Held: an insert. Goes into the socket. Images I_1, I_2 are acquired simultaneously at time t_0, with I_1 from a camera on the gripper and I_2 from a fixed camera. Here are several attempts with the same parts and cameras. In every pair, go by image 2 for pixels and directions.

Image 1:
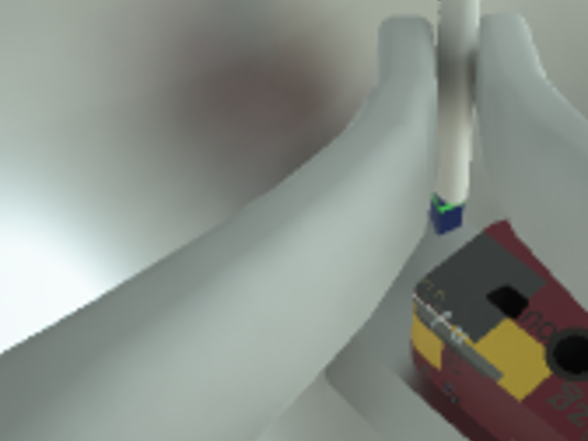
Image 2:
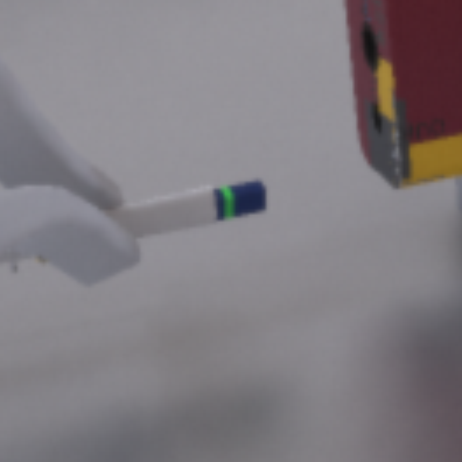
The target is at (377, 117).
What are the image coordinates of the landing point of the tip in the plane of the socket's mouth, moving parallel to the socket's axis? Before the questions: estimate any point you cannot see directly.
(395, 166)

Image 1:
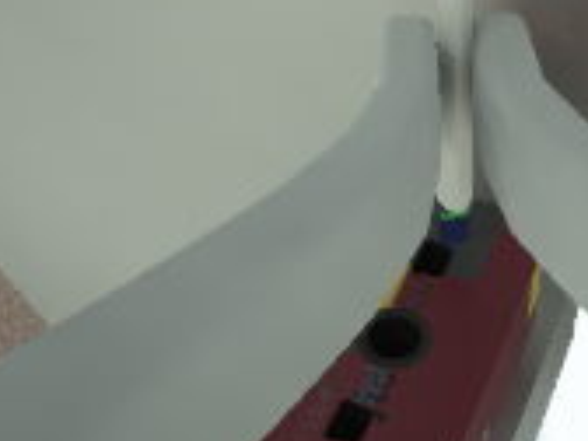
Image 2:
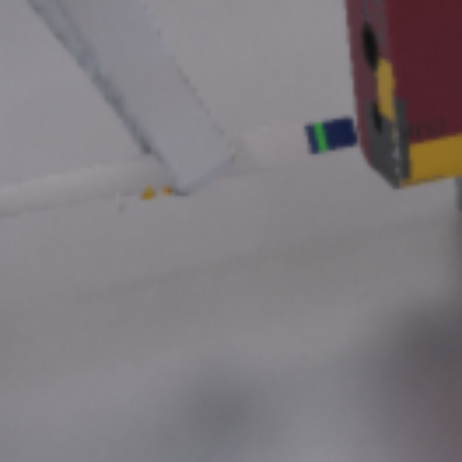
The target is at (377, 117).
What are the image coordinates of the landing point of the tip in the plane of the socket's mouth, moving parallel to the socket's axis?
(374, 127)

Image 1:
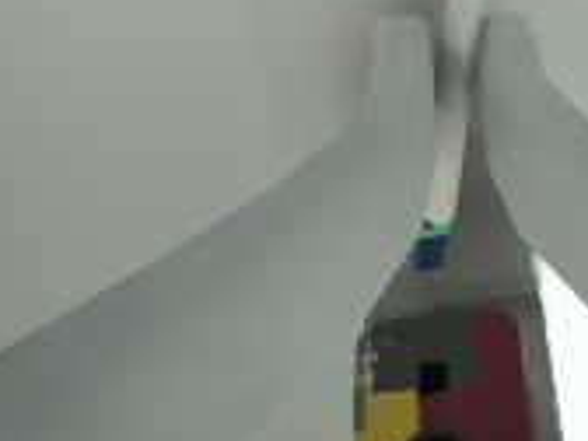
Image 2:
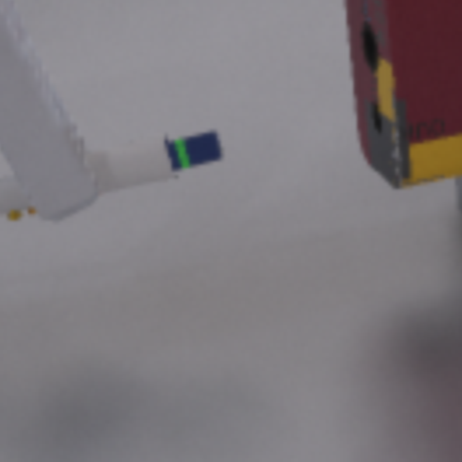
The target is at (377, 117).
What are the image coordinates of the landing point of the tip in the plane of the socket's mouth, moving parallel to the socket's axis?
(370, 112)
